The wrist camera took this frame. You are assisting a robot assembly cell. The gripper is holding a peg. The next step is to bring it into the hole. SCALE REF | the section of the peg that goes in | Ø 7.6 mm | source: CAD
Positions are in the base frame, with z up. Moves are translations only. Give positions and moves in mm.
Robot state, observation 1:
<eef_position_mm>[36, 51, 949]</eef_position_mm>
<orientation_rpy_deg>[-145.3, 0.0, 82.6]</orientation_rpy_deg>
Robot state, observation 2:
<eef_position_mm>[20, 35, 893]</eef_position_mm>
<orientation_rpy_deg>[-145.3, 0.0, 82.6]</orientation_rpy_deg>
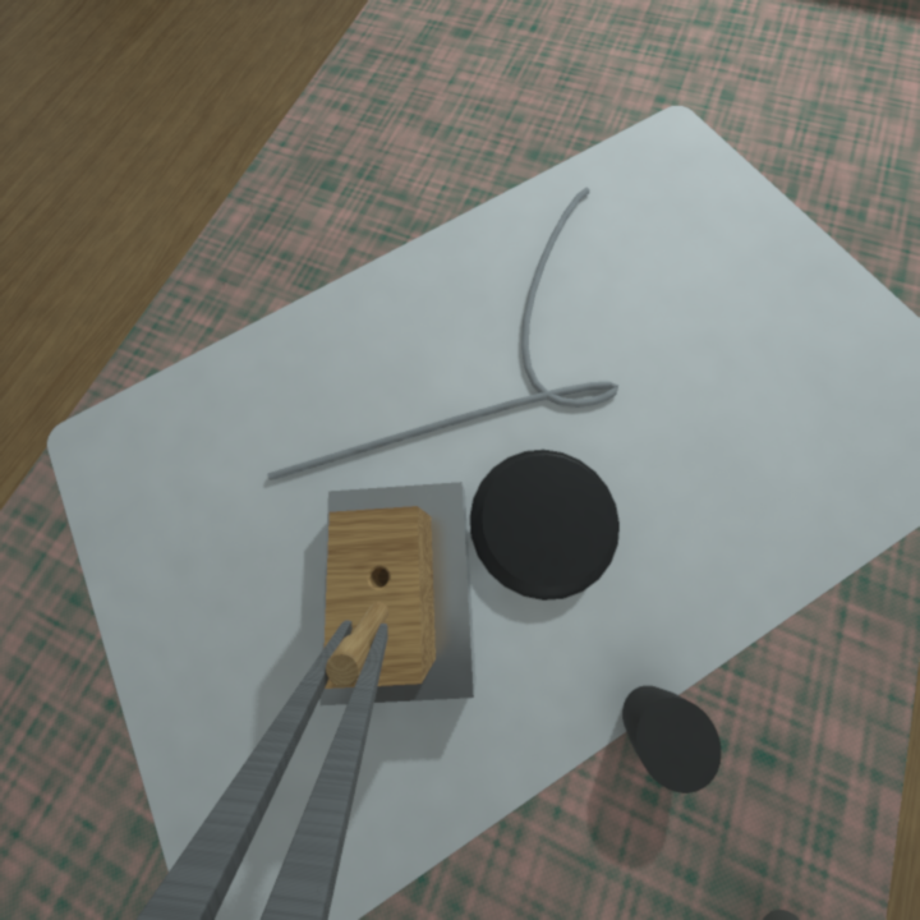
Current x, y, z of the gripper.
[20, 35, 893]
